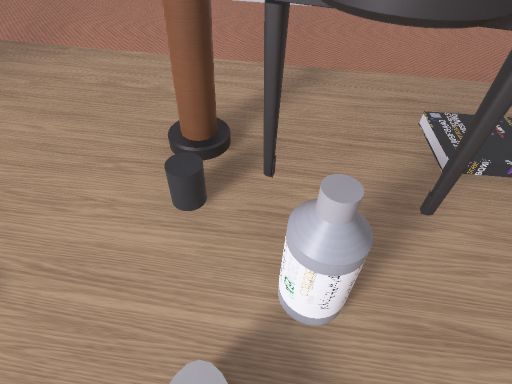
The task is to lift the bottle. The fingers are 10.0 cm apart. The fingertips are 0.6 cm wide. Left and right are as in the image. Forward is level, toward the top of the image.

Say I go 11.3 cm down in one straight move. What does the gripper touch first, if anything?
The bottle
